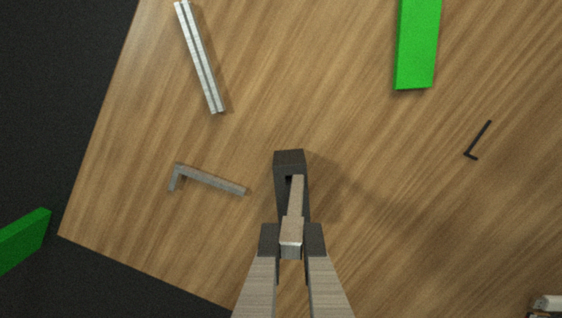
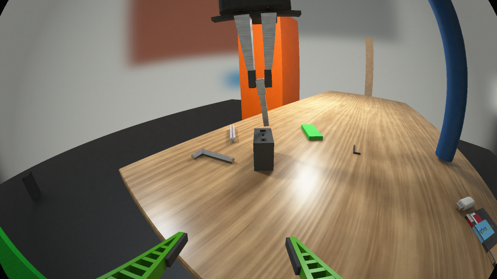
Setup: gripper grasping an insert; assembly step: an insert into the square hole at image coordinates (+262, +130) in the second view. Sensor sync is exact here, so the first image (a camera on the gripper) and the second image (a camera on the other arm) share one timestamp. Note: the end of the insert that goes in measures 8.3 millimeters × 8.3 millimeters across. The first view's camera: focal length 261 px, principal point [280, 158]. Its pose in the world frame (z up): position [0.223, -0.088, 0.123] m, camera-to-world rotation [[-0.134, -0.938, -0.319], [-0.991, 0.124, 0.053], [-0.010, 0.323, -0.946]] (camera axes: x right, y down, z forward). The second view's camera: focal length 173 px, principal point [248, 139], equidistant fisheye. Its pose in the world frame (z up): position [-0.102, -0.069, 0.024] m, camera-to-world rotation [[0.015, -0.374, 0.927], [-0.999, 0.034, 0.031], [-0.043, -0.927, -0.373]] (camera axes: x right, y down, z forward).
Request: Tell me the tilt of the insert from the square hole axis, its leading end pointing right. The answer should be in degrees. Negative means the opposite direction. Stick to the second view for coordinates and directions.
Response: 6

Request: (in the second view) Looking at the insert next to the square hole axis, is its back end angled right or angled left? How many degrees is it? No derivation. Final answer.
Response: 6 deg left

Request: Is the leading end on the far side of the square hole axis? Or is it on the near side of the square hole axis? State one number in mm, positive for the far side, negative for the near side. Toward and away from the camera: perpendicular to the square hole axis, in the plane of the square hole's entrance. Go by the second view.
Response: 4

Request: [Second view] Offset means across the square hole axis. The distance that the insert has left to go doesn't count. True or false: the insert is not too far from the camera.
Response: False

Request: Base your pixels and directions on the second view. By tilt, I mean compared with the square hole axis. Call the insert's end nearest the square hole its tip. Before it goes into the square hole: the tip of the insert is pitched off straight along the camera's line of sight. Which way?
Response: Away from the lens

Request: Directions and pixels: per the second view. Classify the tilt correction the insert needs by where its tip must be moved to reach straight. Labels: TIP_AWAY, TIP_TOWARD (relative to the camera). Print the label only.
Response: TIP_TOWARD

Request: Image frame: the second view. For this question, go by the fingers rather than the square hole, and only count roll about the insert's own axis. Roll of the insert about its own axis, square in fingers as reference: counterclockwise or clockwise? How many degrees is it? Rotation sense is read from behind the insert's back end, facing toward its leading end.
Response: 0 deg

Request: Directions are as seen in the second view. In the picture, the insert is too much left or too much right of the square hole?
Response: Too much right

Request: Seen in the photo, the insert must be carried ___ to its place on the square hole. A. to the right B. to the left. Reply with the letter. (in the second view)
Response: B
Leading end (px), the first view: [298, 179]
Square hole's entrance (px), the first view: [290, 180]
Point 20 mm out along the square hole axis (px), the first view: [291, 191]
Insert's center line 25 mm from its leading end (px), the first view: [296, 199]
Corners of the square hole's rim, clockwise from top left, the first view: [284, 175], [295, 174], [296, 184], [285, 185]
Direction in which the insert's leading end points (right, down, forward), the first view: [0.11, -0.45, 0.89]
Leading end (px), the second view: [266, 125]
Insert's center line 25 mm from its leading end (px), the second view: [264, 109]
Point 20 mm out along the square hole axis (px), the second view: [262, 117]
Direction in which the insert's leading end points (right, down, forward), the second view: [0.17, 0.86, 0.48]
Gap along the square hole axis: 8 mm
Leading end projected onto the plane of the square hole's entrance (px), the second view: [266, 129]
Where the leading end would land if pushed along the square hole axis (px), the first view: [297, 175]
